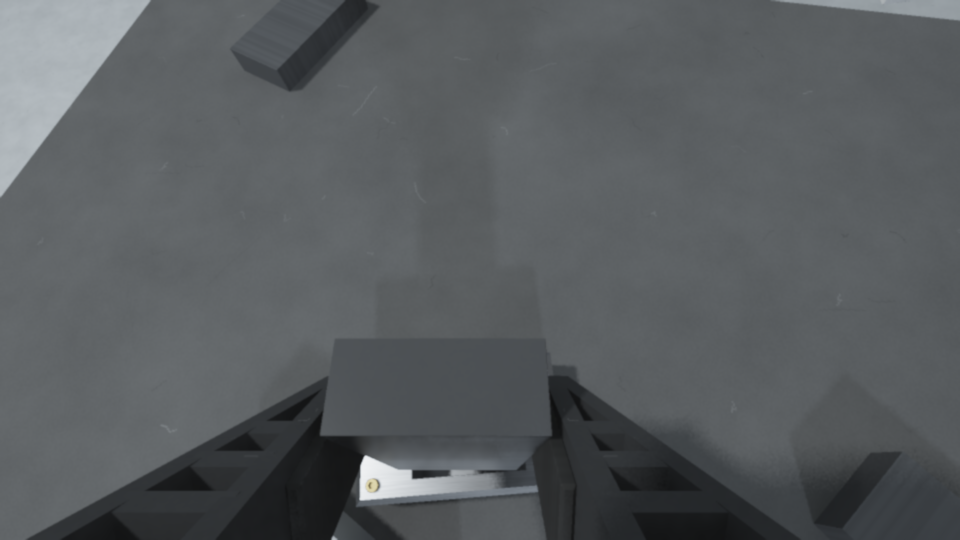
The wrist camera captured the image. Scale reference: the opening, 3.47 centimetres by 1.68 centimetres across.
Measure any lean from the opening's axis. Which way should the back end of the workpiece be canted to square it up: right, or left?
It should be canted left.
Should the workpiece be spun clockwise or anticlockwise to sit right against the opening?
anticlockwise
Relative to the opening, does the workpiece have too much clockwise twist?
Yes.
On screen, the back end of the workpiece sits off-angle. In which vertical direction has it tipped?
Up
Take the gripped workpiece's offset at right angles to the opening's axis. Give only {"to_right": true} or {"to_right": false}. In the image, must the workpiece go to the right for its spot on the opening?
{"to_right": true}
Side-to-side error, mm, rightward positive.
-1.2 mm
